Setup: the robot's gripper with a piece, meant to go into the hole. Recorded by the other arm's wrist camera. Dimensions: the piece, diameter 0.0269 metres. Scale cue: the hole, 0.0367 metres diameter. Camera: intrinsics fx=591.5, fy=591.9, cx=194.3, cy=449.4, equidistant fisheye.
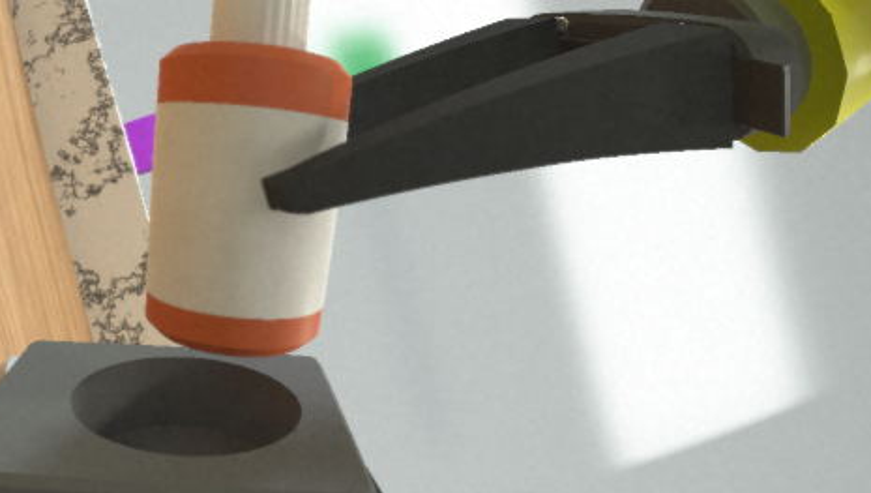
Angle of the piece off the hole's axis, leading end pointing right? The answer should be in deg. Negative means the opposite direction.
-1
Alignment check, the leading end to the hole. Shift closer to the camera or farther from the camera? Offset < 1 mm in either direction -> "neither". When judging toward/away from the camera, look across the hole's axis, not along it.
closer
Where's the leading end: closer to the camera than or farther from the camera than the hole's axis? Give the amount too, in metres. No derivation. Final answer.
0.0030 m farther
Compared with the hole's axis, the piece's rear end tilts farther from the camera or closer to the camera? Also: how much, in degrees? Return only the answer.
1 degree closer
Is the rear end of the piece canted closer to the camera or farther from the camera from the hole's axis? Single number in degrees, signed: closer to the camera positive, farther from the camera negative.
1
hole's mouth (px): (186, 397)
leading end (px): (231, 329)
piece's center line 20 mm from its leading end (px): (243, 202)
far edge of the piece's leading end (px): (230, 308)
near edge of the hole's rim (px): (178, 455)
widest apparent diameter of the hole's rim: 232 px
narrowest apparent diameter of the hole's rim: 98 px
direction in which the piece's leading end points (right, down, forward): [-0.07, 0.86, 0.51]
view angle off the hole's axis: 65 degrees
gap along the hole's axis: 0.0108 m
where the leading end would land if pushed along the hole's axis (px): (225, 392)
